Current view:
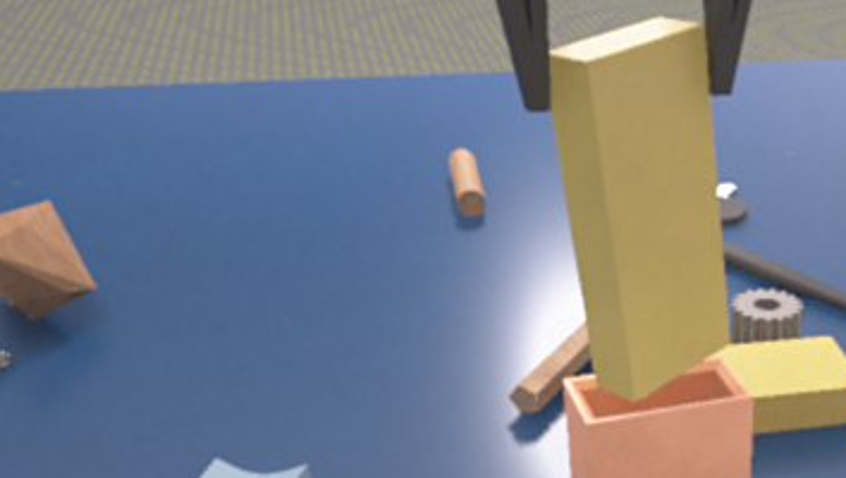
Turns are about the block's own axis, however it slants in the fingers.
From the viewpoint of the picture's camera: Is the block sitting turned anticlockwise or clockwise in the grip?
Anticlockwise

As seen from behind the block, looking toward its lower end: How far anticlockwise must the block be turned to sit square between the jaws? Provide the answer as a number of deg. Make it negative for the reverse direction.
-23

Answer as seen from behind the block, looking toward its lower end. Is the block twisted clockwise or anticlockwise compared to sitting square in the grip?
Anticlockwise

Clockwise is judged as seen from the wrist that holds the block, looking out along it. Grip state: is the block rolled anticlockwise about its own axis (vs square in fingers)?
Yes
